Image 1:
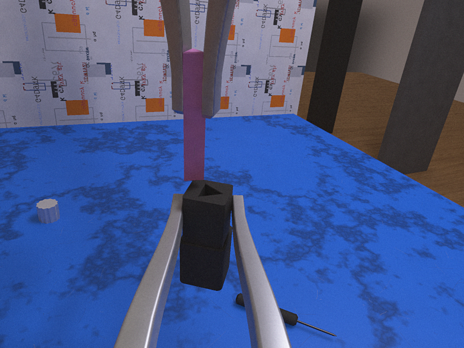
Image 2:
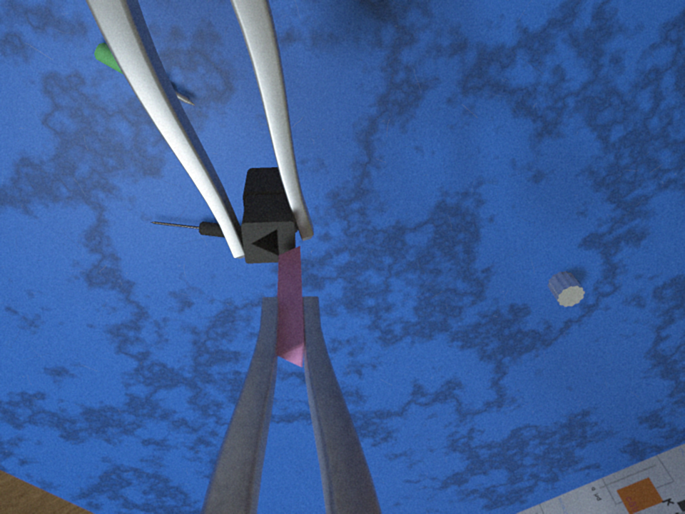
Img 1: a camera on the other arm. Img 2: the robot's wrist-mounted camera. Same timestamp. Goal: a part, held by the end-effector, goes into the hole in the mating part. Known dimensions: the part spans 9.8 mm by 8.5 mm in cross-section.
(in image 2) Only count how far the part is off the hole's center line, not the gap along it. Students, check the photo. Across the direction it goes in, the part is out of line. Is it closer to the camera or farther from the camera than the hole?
Farther
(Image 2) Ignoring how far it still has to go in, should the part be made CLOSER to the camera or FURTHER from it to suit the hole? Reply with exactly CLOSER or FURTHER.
CLOSER
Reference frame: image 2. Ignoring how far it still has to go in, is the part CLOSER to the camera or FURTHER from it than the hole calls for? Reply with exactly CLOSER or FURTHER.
FURTHER
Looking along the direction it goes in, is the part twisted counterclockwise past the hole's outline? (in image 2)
No.
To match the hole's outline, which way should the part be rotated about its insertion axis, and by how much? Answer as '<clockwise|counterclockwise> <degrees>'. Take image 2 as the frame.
counterclockwise 5
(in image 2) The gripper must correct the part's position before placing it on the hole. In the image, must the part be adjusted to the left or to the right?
To the left
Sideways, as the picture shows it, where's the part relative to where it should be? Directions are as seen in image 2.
Too far right
